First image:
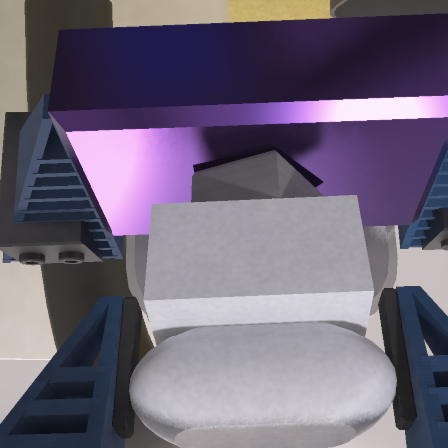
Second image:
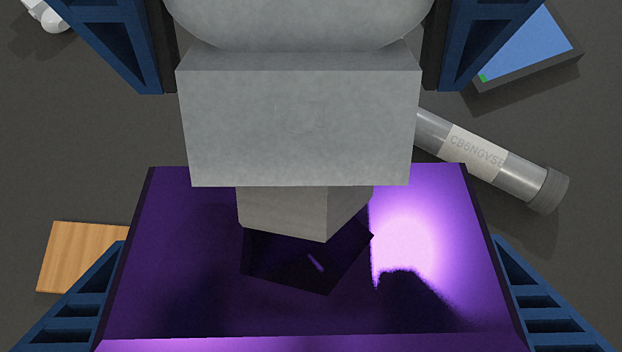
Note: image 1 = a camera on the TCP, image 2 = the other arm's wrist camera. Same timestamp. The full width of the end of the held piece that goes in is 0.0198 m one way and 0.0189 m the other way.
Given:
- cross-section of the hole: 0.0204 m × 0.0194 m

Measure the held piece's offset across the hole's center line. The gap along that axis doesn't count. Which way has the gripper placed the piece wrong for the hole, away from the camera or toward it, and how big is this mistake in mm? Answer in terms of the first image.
Toward the camera, 3.2 mm.
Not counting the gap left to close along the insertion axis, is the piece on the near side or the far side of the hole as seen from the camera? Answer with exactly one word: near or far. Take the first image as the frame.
near
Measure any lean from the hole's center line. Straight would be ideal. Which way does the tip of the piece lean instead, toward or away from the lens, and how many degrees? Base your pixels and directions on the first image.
Away from the lens, 12°
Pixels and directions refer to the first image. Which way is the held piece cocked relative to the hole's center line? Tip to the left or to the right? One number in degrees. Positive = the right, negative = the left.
-1
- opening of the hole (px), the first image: [253, 184]
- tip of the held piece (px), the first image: [254, 197]
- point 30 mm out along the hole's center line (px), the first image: [260, 380]
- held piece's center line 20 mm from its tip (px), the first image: [259, 315]
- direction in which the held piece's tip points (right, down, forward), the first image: [-0.02, -0.76, 0.65]
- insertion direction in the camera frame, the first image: [-0.02, -0.88, 0.47]
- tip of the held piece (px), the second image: [301, 202]
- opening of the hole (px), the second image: [302, 236]
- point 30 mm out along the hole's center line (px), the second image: [296, 56]
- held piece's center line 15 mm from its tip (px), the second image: [300, 107]
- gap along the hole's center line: 4.0 mm
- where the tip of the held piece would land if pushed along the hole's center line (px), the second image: [302, 219]
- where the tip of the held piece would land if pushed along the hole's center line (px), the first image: [253, 173]
